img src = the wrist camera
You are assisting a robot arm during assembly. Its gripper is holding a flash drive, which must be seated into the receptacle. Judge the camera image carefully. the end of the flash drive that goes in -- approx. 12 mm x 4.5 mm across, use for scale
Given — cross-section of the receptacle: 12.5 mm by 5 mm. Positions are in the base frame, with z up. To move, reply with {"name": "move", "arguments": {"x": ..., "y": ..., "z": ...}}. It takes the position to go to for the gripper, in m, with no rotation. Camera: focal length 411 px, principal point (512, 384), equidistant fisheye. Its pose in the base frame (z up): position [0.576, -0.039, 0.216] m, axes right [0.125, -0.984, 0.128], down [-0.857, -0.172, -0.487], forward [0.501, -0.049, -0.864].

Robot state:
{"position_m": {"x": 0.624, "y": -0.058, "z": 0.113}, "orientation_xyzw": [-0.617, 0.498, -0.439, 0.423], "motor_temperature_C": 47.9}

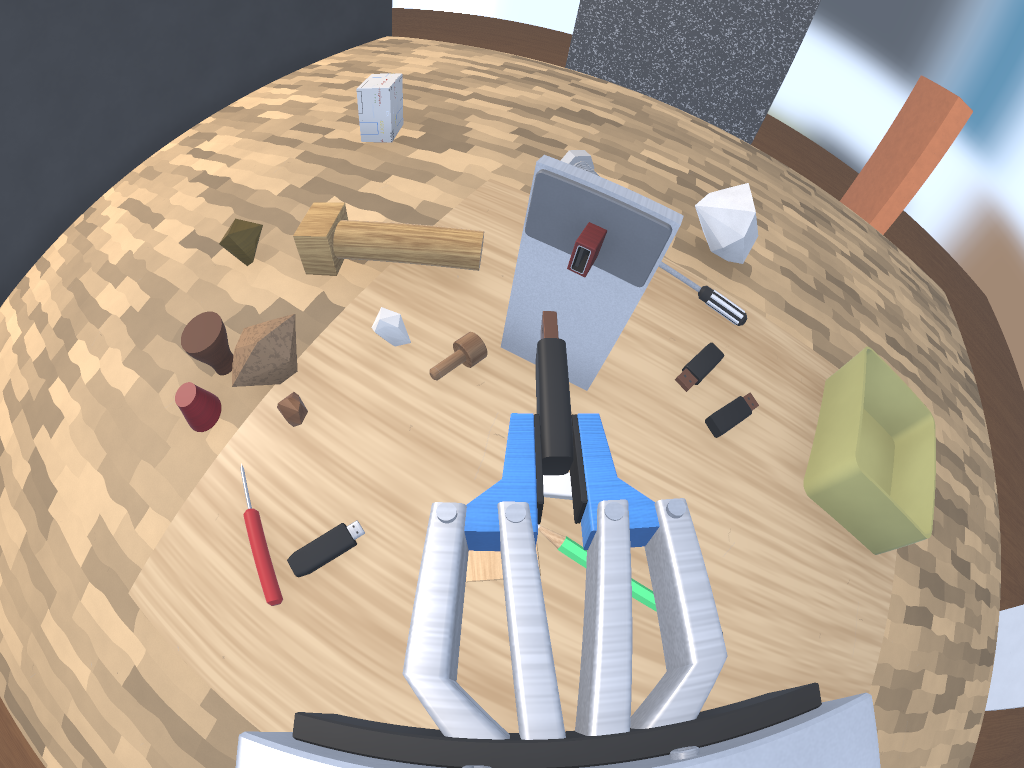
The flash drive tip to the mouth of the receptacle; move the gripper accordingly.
{"name": "move", "arguments": {"x": 0.661, "y": -0.069, "z": 0.111}}
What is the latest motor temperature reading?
47.9 C
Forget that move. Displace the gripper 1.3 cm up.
{"name": "move", "arguments": {"x": 0.624, "y": -0.058, "z": 0.126}}
